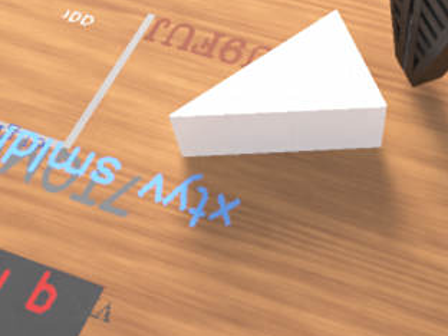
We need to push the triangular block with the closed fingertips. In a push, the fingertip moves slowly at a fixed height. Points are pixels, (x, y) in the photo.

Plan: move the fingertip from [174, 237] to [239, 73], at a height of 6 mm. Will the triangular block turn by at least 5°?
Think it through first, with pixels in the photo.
In the photo, it goes mostly up.
The center of mass is at [300, 97]. Projected to the push's height, it's at [300, 106].
The push's line passes left of the center of mass.
Pushing up, left of the center of mass, turns it clockwise.
Answer: Yes
